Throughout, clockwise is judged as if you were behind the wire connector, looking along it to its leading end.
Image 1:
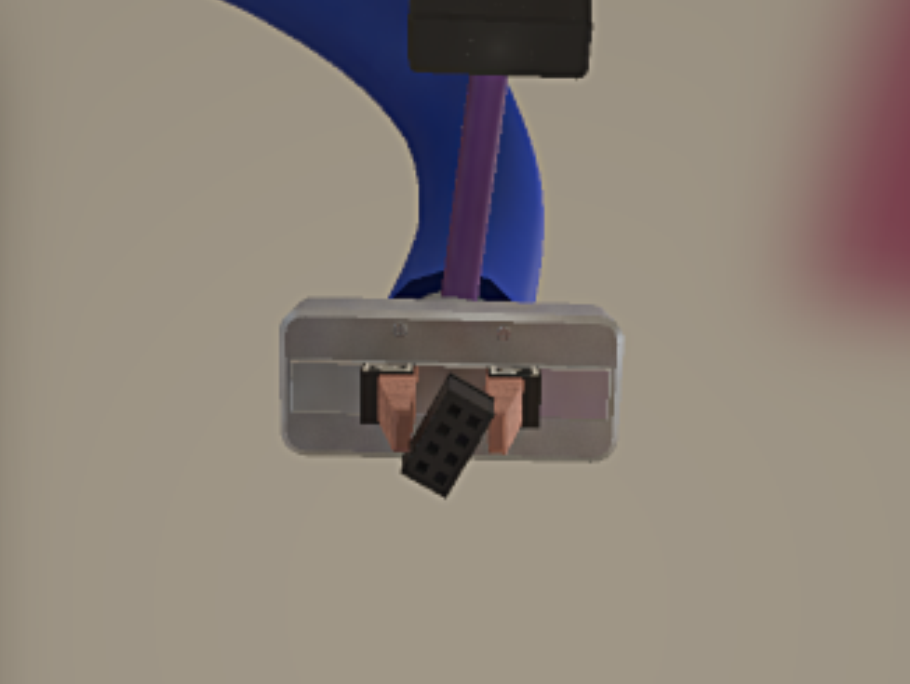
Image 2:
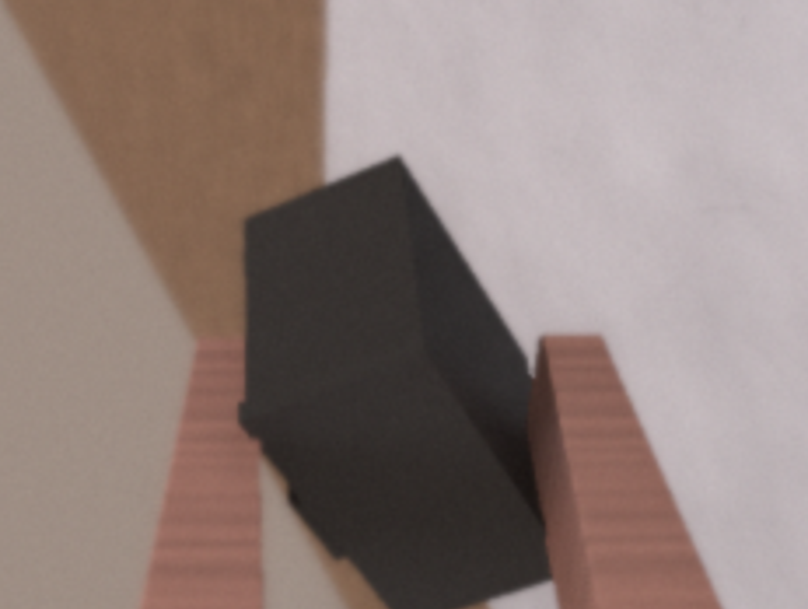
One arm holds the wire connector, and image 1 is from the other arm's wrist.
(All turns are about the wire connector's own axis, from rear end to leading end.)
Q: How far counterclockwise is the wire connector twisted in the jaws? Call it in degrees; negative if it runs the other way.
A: 28.4
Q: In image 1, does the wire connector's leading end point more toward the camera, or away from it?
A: Toward
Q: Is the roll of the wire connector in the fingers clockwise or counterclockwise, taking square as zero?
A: Counterclockwise
